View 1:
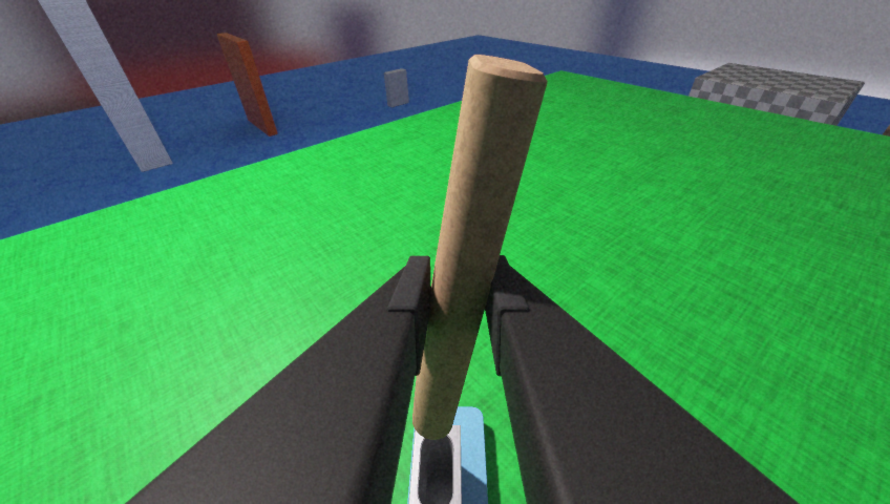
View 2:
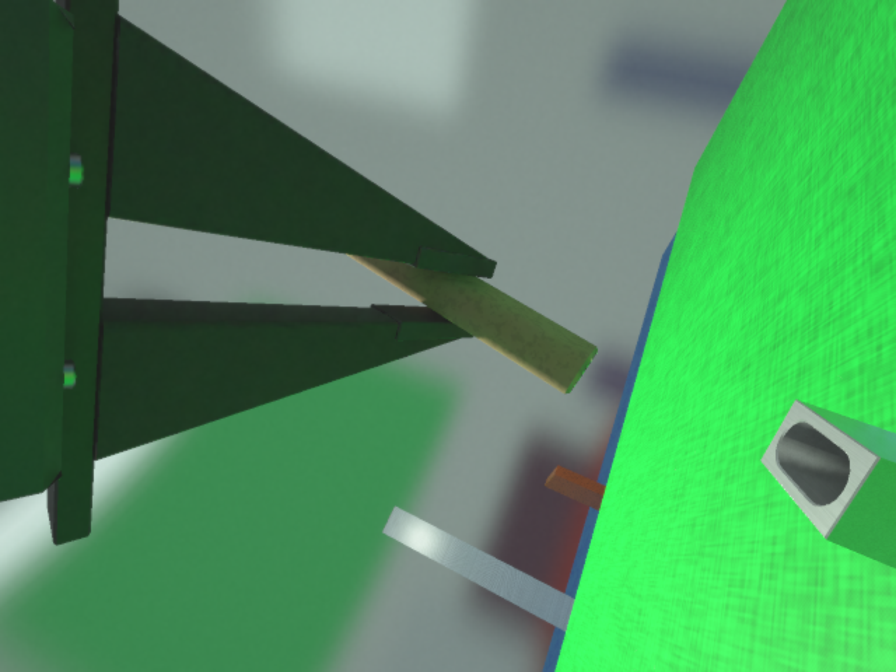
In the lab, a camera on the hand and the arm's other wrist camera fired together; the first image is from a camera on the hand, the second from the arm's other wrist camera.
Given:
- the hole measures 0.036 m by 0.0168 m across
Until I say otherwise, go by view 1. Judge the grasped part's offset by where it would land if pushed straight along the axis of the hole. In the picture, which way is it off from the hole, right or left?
right

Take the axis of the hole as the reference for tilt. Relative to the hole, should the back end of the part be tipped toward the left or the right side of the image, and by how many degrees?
Toward the left side, 11 degrees

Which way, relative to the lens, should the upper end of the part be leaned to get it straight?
Toward the lens
